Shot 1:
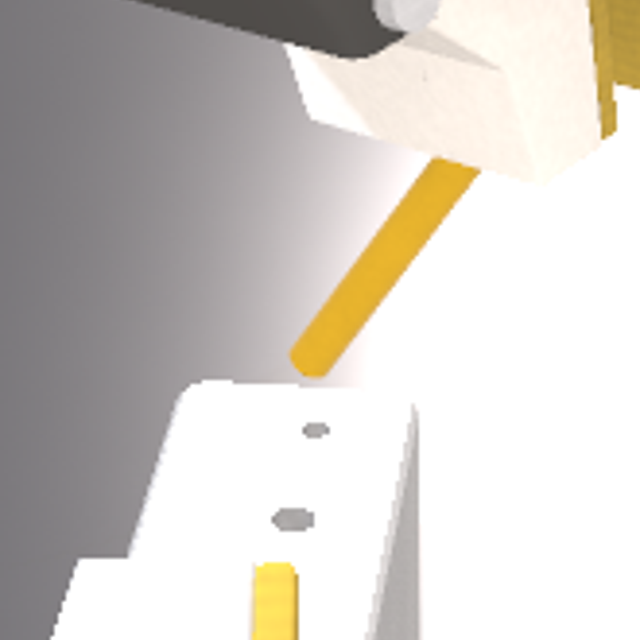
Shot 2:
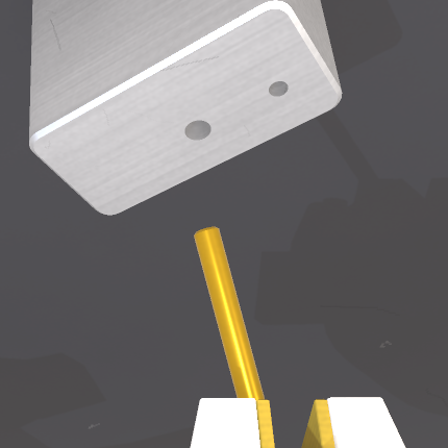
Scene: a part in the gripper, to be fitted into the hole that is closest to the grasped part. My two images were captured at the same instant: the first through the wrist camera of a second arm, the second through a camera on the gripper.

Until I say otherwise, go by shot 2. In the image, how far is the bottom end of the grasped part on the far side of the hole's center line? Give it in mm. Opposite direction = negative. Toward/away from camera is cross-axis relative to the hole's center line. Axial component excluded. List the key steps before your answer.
Shot 2: leading end at [205, 229], hole at [197, 130]
Shot 1: leading end at [307, 364], hole at [293, 519]
Let g be the gap along the axis, d the offset away from shot 2's camera, and s the offset to the right in shot 2
s ≈ -0.4 mm
In shot 2 it looks 12.9 mm out along the axis: 0.7 g + 0.72 d = 12.9
In shot 1 it looks 11.9 mm out along the axis: 0.79 g - 0.36 d + 0.49 s = 11.9
Solving: g = 16.3 mm, d = 2.1 mm
Answer: 2.1

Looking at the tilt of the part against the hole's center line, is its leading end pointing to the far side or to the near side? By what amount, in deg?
Near side, 30°
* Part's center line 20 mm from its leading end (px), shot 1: [437, 190]
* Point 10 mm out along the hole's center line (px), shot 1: [289, 418]
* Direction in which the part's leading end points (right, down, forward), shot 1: [-0.49, 0.60, 0.63]
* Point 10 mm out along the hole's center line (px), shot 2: [203, 183]
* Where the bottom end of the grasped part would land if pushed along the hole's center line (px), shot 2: [196, 142]
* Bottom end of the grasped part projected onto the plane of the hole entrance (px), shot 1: [313, 531]

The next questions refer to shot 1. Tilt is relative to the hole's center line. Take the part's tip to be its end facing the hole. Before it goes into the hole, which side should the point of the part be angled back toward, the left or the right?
It should be angled back toward the right.

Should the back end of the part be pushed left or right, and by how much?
Left, 30°

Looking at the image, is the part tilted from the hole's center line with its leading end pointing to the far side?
Yes
